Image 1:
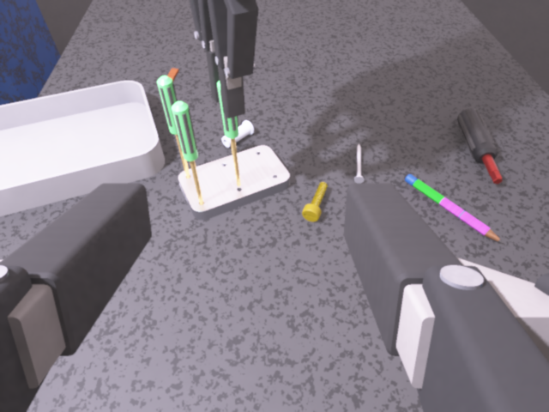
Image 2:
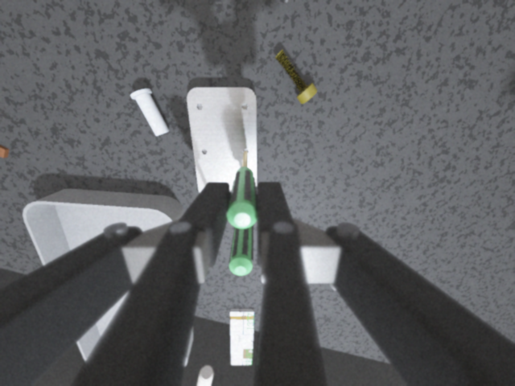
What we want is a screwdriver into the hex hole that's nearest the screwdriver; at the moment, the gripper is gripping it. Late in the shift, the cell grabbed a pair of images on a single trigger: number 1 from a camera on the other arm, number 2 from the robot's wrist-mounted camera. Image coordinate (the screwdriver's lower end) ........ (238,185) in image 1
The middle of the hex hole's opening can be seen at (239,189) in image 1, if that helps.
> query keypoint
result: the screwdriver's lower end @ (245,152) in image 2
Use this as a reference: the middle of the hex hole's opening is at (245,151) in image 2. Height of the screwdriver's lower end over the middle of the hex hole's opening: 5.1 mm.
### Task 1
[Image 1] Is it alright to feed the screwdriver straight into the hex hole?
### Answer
Yes. It's lined up and straight, so slide it straight in.
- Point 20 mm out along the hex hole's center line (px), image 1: (237,172)
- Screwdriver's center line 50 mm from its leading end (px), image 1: (233,141)
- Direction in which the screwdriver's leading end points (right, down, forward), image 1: [0.02, 0.63, 0.78]
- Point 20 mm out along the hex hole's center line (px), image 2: (245,156)
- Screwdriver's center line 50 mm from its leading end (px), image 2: (244,171)
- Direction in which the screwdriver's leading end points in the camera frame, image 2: [-0.04, -0.41, 0.91]
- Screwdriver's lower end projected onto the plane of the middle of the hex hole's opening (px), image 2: (245,151)
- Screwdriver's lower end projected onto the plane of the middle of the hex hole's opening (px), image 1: (239,189)
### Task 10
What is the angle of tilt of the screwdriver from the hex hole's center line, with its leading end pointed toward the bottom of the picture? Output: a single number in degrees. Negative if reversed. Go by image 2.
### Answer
-1.3
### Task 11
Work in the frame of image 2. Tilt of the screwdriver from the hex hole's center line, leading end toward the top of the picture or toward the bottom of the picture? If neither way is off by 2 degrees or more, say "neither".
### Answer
neither
